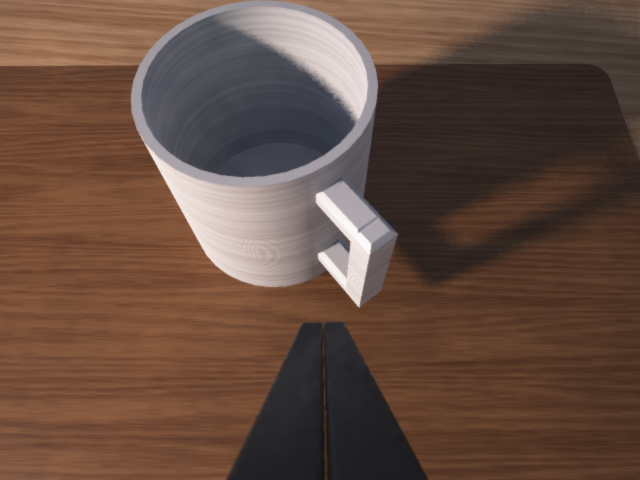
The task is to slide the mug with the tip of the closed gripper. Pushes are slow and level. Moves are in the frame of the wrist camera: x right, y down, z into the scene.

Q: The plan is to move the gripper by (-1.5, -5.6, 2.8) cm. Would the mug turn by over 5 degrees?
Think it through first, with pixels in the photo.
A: The push goes from (323, 330) to (278, 147).
In the photo, it goes mostly up.
The center of mass is at (278, 176). Projected to the push's height, it's at (266, 105).
The push's line passes through the center of mass.
Pushing up, through the center of mass, slides it with almost no turn.
Answer: No.
